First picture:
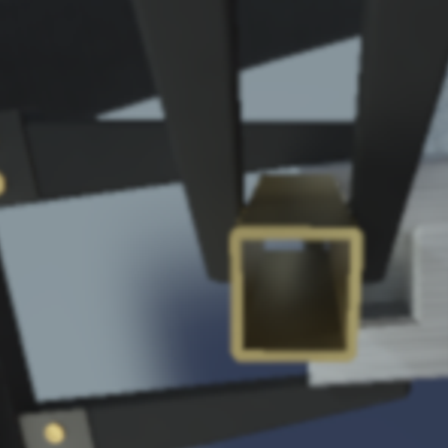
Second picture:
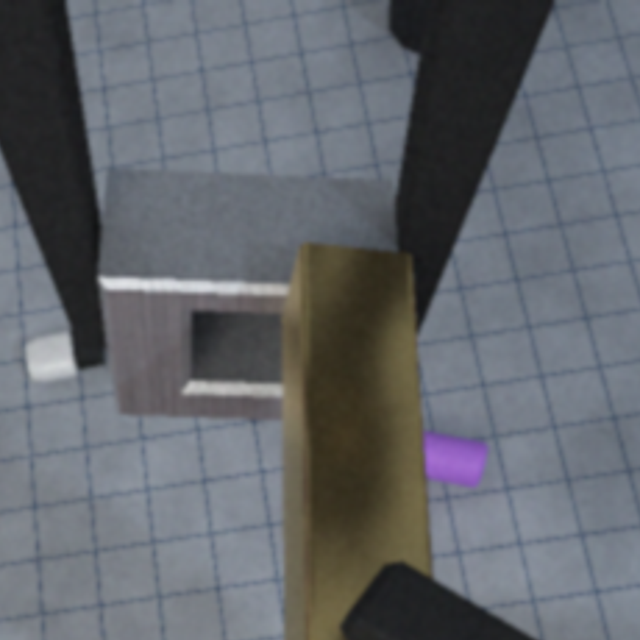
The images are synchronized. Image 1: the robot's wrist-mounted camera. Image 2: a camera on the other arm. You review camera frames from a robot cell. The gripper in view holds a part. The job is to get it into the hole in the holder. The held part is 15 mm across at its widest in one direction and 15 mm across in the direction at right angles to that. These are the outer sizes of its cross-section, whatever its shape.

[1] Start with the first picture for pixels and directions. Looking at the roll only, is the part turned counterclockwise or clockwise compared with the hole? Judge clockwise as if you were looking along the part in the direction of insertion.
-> Clockwise
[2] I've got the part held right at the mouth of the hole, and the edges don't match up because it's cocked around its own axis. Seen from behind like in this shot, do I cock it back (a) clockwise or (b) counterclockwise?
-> b
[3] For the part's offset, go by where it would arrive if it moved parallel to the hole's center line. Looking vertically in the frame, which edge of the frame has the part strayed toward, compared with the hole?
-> The top edge
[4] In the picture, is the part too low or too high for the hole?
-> It's too high in the picture.
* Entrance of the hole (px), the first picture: [373, 279]
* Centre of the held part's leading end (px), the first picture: [296, 215]
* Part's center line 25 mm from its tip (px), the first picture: [296, 231]
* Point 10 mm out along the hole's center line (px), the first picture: [377, 288]
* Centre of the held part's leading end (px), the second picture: [343, 289]
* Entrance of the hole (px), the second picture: [243, 356]
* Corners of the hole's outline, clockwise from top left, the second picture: [189, 316], [302, 320], [290, 391], [189, 388]
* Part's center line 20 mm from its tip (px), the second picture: [348, 412]
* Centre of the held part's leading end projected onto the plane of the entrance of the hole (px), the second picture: [343, 288]
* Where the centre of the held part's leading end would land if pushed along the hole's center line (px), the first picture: [296, 215]
